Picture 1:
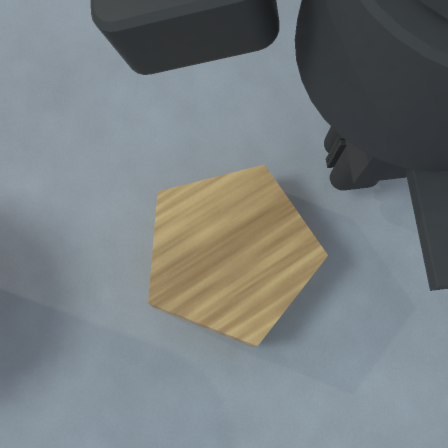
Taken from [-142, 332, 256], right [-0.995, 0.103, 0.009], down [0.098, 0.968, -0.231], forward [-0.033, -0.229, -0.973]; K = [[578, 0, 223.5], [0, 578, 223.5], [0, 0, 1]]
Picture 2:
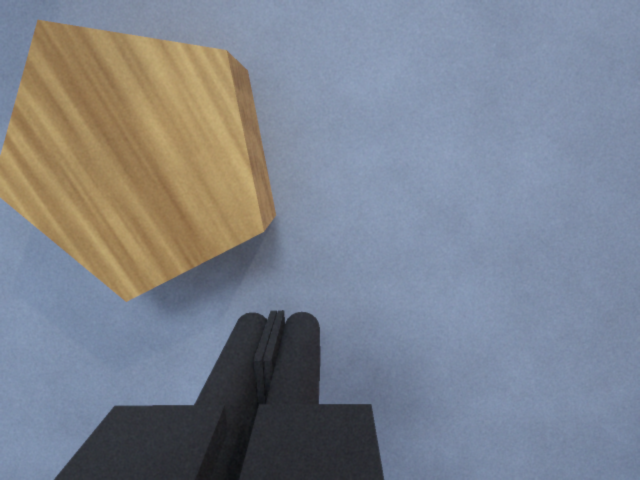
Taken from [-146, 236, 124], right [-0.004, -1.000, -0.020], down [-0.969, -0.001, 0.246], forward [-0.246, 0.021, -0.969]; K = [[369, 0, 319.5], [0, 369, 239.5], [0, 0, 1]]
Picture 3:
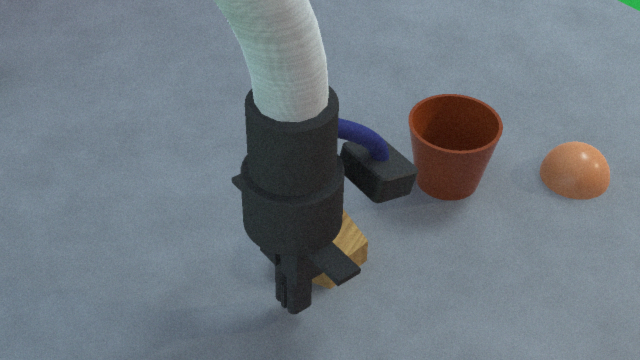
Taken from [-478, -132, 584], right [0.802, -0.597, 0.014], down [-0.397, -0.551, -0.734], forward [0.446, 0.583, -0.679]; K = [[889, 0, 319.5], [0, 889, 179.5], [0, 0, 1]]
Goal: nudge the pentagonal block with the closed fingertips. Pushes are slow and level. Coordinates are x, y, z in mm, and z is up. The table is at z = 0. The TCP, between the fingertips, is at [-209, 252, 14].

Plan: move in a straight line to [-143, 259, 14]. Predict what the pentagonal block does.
It slides, and turns counterclockwise by about 45° (seen from above).

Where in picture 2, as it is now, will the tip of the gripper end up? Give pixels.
[249, 135]

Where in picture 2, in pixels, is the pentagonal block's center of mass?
[151, 163]

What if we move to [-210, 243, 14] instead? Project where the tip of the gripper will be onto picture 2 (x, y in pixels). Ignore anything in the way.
[307, 345]

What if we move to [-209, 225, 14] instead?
[361, 340]

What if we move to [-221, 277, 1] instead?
[217, 351]
